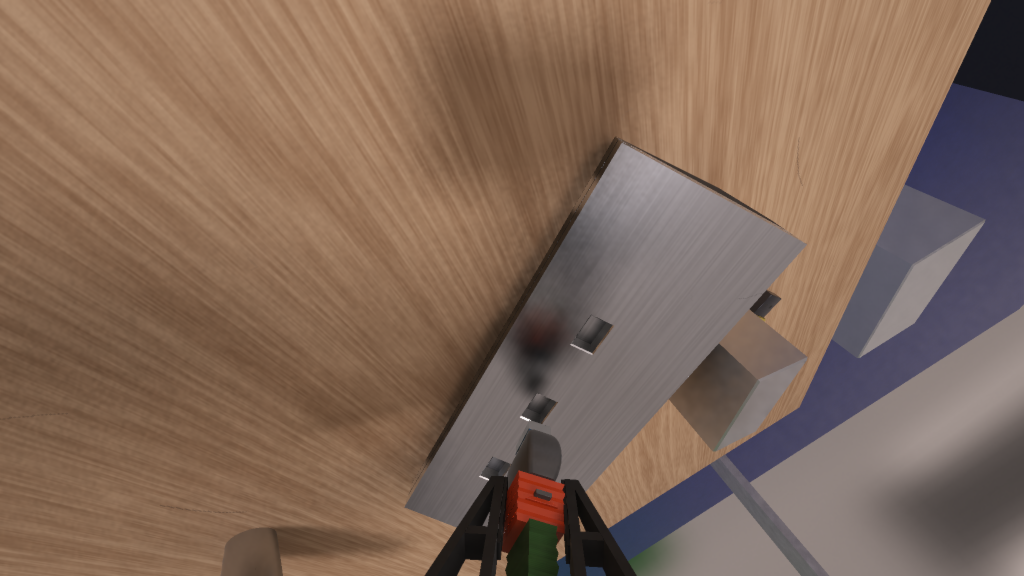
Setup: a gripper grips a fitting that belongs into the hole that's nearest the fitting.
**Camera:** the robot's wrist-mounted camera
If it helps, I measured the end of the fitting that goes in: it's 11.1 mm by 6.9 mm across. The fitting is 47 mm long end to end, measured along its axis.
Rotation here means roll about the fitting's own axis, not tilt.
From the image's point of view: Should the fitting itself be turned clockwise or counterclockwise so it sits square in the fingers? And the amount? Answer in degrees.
counterclockwise, 21 deg
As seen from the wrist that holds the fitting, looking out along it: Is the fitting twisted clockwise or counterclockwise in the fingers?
clockwise
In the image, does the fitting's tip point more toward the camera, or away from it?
away
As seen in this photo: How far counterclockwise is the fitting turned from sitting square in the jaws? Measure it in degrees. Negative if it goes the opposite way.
-21
